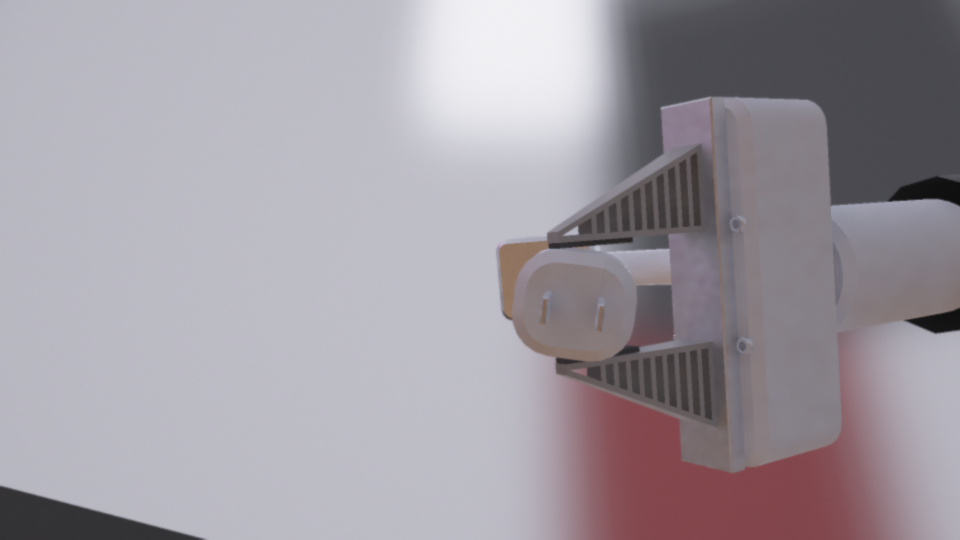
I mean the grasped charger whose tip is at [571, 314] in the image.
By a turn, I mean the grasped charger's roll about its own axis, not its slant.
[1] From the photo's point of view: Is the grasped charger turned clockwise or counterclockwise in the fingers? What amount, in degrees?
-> 11° clockwise
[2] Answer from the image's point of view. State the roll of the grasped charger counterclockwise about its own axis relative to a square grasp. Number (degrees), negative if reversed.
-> -11
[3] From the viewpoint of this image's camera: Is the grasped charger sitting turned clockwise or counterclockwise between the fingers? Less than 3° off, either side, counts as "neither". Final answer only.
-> Clockwise
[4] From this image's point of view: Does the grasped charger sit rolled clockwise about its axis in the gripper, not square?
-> Yes
